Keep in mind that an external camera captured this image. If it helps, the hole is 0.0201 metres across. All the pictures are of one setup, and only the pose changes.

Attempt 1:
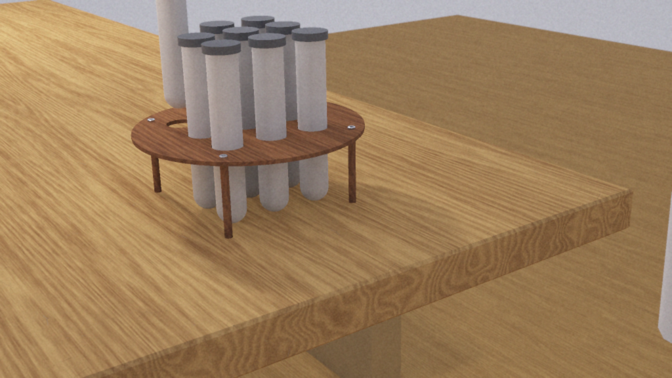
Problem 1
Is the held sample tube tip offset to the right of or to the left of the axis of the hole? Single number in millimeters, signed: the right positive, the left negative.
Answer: -0.1
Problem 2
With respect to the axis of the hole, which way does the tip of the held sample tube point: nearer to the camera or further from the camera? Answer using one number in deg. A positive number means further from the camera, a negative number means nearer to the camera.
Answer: 0
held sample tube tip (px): x=179, y=107
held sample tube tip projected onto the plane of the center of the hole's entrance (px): x=181, y=123

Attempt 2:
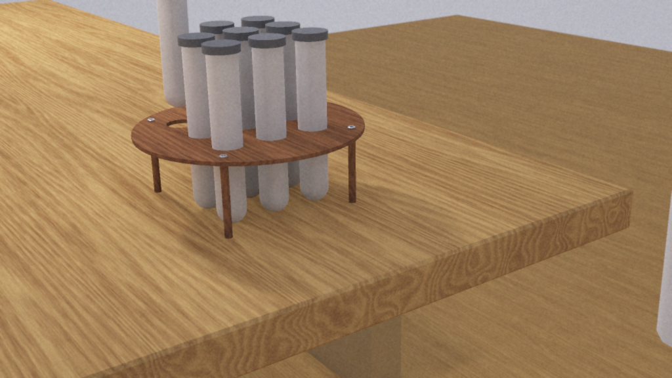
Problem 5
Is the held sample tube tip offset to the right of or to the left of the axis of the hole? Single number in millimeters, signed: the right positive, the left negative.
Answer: -0.1
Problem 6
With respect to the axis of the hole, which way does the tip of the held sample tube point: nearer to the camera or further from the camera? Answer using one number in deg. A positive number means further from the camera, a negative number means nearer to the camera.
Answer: 0
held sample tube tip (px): x=179, y=107
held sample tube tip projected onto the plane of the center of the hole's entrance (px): x=181, y=123

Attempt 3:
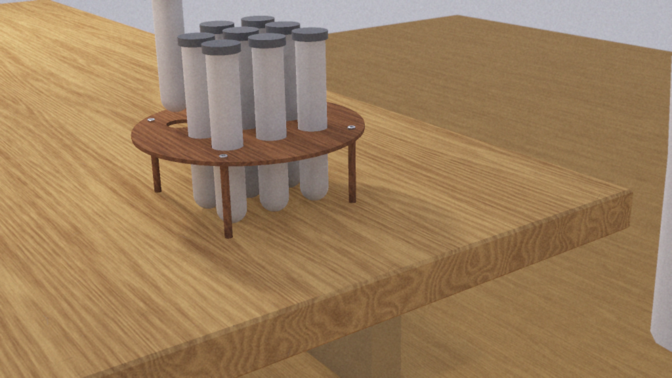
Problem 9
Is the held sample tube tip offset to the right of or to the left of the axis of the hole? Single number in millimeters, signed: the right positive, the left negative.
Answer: -2.6
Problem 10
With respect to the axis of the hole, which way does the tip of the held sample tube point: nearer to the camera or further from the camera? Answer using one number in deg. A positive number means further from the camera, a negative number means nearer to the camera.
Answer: 0
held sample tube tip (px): x=176, y=111
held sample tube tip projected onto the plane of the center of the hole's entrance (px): x=177, y=122

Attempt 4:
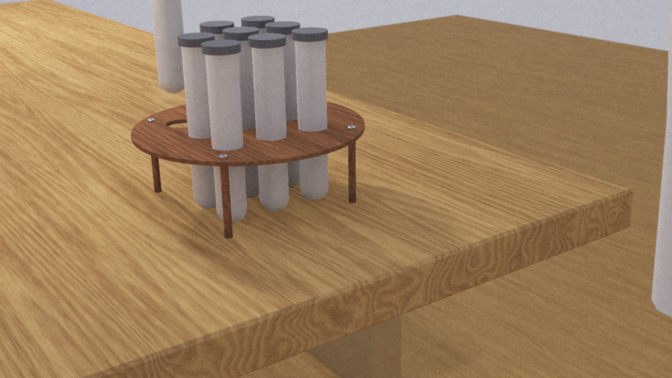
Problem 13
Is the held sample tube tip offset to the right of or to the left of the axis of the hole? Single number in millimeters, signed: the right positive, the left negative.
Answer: -2.8
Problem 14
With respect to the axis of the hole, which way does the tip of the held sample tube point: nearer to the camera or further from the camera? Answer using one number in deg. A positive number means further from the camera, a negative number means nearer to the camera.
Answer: 0
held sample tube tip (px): x=174, y=92
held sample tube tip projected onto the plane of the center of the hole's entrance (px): x=177, y=121

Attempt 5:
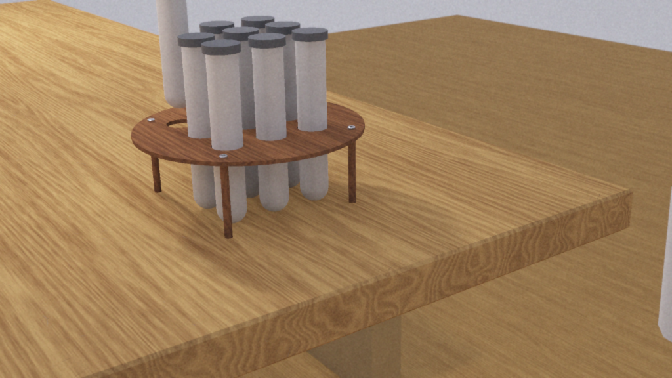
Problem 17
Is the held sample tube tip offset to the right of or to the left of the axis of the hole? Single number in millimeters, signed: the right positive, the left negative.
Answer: 0.1
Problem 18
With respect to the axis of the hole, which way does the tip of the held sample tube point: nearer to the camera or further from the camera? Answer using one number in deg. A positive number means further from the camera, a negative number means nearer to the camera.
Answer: 0
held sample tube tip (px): x=180, y=107
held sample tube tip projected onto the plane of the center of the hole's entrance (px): x=181, y=123

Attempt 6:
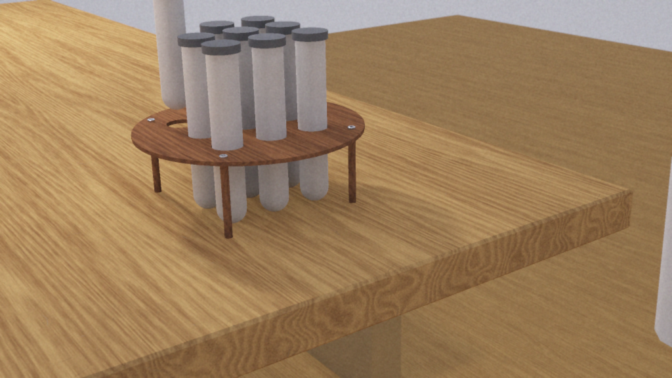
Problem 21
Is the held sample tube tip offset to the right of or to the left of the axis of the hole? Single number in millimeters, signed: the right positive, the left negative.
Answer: -1.7
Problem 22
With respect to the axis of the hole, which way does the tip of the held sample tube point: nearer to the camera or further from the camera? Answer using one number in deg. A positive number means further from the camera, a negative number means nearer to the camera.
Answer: 0
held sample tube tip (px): x=177, y=109
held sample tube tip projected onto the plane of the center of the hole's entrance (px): x=178, y=123

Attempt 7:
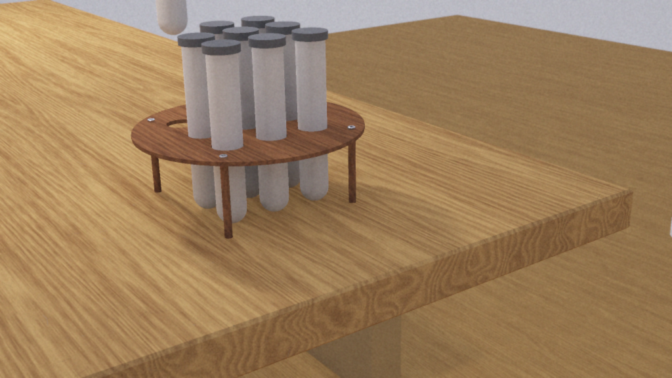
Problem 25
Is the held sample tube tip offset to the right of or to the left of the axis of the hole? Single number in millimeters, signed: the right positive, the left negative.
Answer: 0.0
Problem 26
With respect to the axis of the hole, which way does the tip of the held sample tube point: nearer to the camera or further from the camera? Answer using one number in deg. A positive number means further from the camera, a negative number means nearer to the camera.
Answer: 0
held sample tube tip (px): x=173, y=34
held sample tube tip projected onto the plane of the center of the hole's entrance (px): x=181, y=123
